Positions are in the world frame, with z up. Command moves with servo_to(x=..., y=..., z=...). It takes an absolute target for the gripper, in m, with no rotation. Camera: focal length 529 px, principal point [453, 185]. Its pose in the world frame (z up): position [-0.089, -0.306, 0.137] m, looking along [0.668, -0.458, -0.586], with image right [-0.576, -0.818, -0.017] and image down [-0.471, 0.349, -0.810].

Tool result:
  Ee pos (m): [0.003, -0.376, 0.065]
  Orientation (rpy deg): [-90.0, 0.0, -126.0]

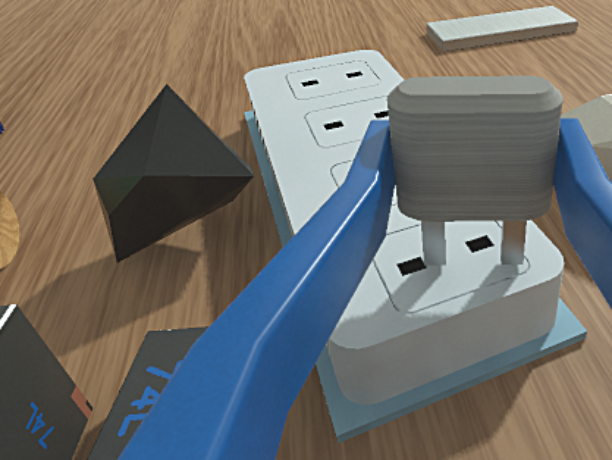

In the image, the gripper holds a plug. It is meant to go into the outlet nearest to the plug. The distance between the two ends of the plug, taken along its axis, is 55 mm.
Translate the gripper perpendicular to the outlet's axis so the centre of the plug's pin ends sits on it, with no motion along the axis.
servo_to(x=0.011, y=-0.372, z=0.065)
